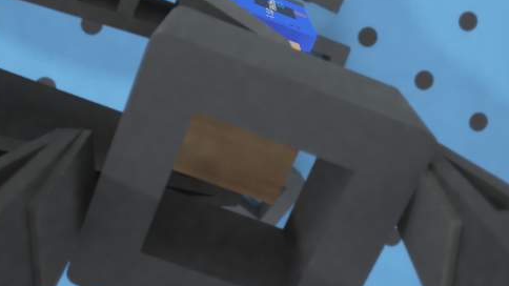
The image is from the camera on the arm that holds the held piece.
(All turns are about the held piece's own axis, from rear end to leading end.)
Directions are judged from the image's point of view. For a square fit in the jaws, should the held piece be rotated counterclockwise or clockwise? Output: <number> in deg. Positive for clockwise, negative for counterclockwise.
-20

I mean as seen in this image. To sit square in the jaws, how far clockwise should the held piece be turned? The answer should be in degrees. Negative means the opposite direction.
-20

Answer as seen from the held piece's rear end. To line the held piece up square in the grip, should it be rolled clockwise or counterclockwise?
counterclockwise
